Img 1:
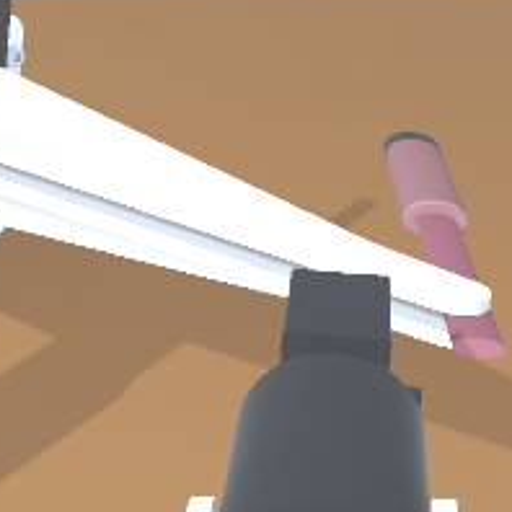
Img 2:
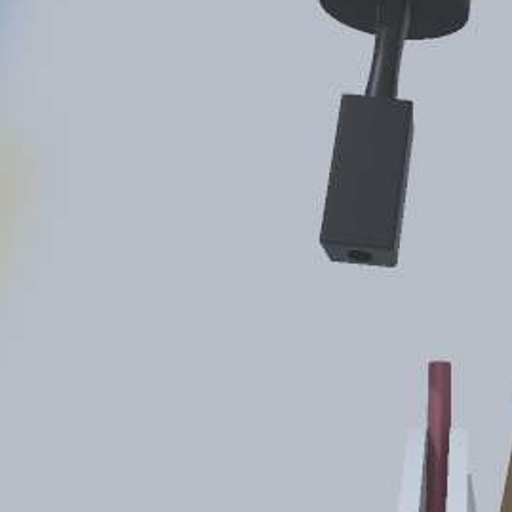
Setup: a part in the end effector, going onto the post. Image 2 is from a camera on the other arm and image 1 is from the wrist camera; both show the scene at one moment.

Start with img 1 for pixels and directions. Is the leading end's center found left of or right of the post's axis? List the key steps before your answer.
Leading end at (338, 300), post at (479, 348)
Gap along the axis ≈ 10.8 mm
Pushed straight on, it lands at (336, 274)
Its miss has a component of 123.1 px left
Scale that way ≈ 6.43 px/mm
Offset = 123.1 / 6.43 = 19.1 mm
=> Left
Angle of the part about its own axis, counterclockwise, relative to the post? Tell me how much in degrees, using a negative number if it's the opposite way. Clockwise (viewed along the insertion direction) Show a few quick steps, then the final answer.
Across its leading end, its midline runs from (289, 296) to (388, 303)
Matched to the post, that would run from (289, 294) to (387, 306)
So it's rolled about 3° counterclockwise
=> 3
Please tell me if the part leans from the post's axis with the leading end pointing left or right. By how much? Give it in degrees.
Right, 4°
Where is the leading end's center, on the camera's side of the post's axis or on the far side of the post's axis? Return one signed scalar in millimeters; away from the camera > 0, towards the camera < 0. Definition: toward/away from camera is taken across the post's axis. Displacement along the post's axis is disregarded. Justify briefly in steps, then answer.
Img 1: leading end at (338, 300), post at (479, 348)
Img 2: leading end at (359, 256), post at (439, 364)
Let g be the gap along the axis, d the offset away from img 1's camera, and s the offset to the right in img 1
s ≈ -19.1 mm
In img 1 it looks -12.9 mm out along the axis: 0.42 g + 0.9 d + 0.1 s = -12.9
In img 2 it looks 13.3 mm out along the axis: 0.99 g - 0.03 d - 0.11 s = 13.3
Solving: g = 10.8 mm, d = -17.2 mm
=> -17.2
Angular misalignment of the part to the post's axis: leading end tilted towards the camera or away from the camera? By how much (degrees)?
Towards, 4°
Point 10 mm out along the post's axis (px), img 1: (488, 375)
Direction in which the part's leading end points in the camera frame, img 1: [0.00, -0.24, 0.97]
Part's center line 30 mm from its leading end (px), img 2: (389, 42)
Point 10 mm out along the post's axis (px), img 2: (440, 295)
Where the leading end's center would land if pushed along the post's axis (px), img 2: (355, 342)
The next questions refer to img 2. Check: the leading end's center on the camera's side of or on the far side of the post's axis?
Camera's side
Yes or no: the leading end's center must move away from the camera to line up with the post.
Yes
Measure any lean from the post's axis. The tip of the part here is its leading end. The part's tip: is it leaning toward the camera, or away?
away
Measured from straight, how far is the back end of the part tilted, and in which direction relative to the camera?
3°, toward the camera
